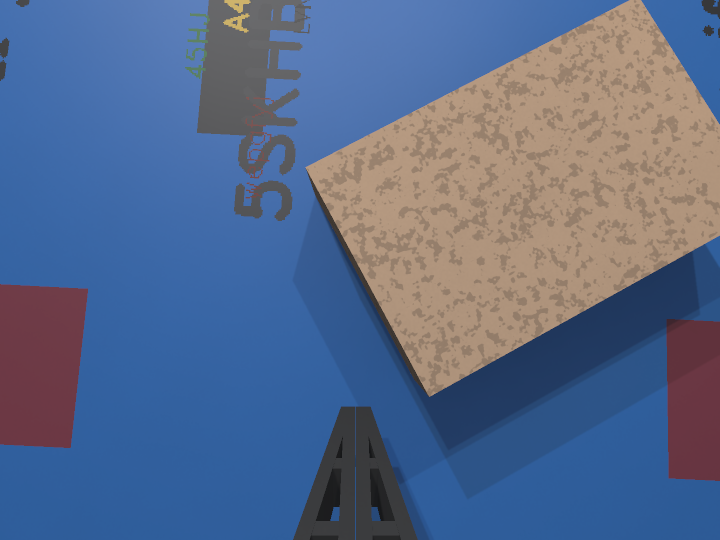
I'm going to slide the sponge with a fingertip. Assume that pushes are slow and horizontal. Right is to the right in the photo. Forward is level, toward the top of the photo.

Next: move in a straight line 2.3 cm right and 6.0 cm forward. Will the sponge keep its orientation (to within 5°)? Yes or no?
No

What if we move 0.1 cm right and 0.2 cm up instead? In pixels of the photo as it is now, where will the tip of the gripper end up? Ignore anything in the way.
[359, 422]
